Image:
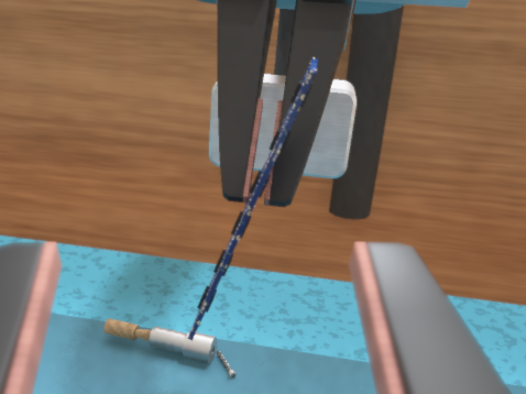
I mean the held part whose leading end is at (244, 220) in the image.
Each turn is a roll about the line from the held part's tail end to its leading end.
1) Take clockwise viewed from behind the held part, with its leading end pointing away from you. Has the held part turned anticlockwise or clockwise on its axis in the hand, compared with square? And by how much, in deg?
anticlockwise, 19°

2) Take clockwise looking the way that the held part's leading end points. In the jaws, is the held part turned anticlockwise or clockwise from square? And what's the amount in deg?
anticlockwise, 19°
